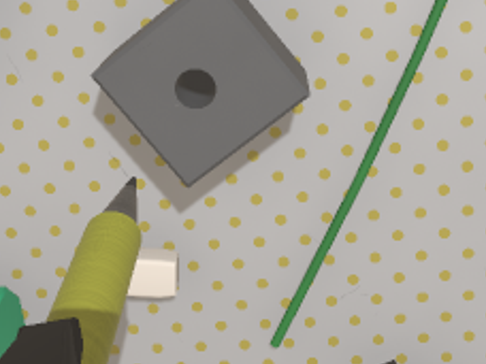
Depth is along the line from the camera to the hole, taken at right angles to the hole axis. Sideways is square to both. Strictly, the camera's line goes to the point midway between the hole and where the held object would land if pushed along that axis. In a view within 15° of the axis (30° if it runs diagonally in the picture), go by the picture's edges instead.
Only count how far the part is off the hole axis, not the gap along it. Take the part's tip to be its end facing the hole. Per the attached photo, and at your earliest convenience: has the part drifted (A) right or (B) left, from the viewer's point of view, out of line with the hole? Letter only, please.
B

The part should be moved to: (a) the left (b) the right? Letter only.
b

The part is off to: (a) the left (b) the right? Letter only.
a

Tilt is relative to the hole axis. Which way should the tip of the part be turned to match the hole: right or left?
Right

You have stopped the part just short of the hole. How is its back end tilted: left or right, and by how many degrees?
Right, 2°

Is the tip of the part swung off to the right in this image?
No.

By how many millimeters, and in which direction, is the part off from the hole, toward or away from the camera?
6 mm away from the camera

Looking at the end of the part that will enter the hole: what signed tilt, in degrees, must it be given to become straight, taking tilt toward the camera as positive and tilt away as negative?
-4°

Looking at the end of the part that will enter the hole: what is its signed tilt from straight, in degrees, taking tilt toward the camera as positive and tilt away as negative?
4°

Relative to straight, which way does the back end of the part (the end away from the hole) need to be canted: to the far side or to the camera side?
Camera side
